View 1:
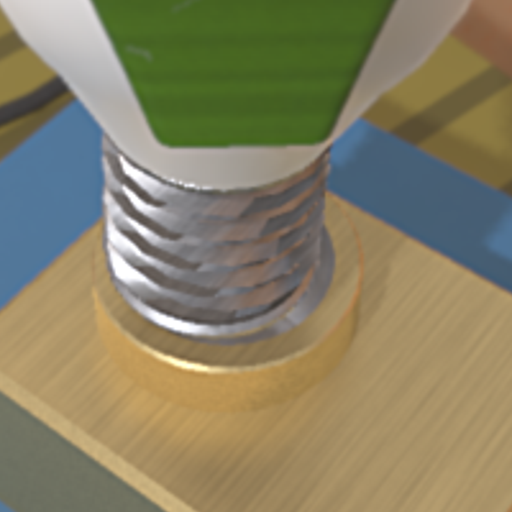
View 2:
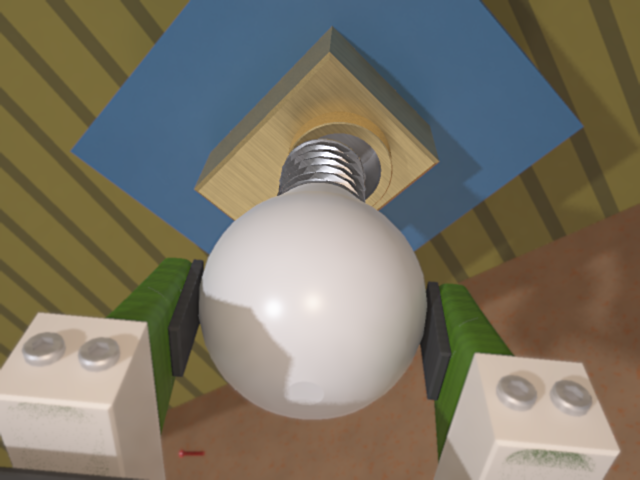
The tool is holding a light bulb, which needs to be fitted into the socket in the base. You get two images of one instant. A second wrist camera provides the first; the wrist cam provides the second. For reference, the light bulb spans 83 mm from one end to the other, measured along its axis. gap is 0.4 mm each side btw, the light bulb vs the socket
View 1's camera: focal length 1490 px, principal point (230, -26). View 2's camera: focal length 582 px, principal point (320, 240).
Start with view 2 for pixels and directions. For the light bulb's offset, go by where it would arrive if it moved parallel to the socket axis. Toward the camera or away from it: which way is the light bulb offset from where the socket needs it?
Toward
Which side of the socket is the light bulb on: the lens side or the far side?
the lens side
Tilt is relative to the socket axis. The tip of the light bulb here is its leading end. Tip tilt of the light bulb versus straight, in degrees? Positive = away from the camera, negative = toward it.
-3°
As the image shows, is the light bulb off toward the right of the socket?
No
